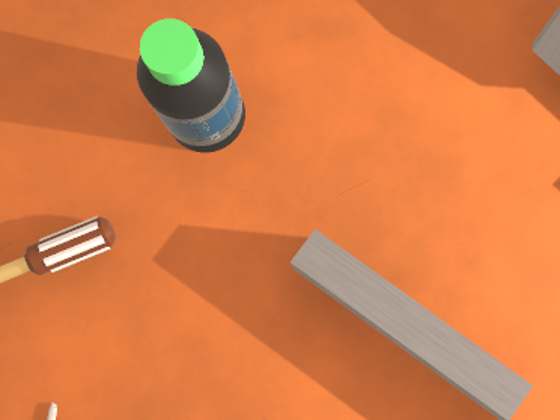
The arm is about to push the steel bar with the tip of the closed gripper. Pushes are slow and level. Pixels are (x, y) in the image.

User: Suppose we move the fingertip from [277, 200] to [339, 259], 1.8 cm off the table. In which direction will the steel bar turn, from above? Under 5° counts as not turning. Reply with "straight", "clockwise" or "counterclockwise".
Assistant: straight
